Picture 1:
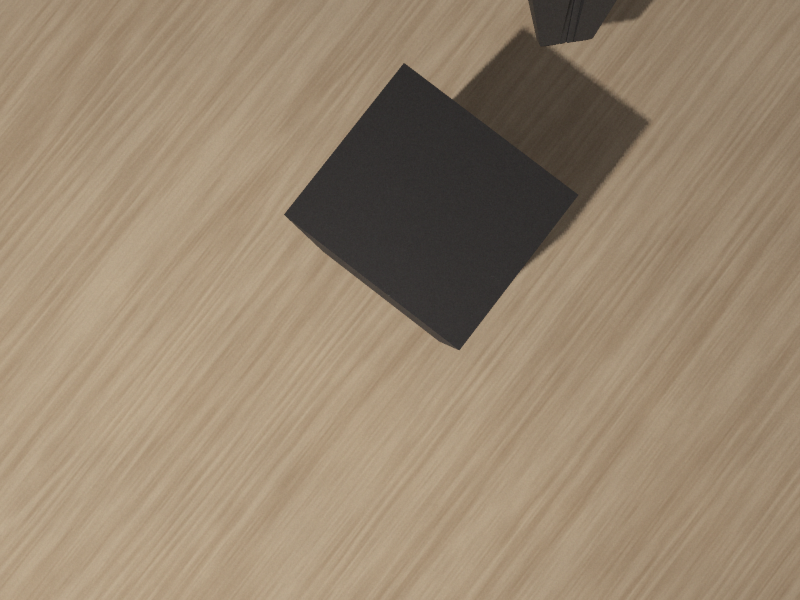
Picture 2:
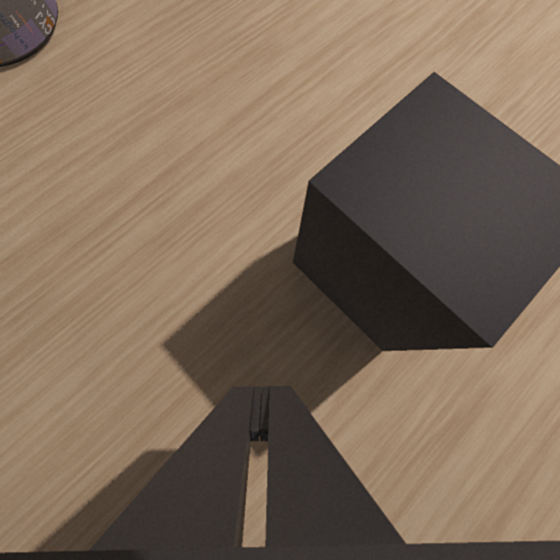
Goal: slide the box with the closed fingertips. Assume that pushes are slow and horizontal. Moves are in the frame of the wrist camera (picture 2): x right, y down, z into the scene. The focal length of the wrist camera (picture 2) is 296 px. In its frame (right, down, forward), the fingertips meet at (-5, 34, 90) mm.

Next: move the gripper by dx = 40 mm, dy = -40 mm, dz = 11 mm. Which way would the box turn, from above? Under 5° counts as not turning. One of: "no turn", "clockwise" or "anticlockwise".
no turn

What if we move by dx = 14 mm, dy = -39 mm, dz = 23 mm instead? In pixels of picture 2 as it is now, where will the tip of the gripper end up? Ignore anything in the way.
(302, 265)
